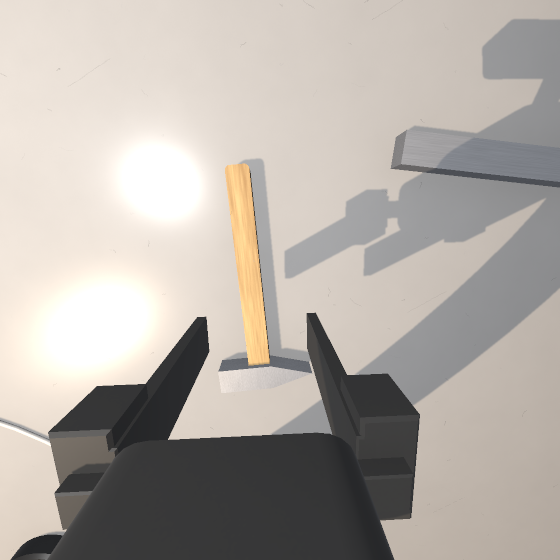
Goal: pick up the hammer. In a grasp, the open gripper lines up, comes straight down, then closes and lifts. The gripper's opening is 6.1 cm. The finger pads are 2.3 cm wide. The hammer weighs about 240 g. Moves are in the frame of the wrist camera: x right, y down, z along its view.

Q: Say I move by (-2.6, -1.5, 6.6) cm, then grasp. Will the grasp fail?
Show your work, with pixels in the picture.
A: Open fingertips: (197, 302) and (269, 299)
Their height above the table: 1.0 cm
Way in: clear.
The fingers overlap it by 0.6 cm from their tips.
Width at the pads: 2.5 cm
Once gripped, the pads press on it head-on.
Weight: about 240 g
Center of mass: (256, 361), 5.7 cm horizontally from the middle of where it's gripped
The pads can hold that.
Answer: No

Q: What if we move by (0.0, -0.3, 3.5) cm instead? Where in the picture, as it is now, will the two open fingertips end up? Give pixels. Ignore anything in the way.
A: (220, 320) and (302, 317)

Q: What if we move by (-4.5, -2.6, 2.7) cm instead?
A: (155, 290) and (240, 287)
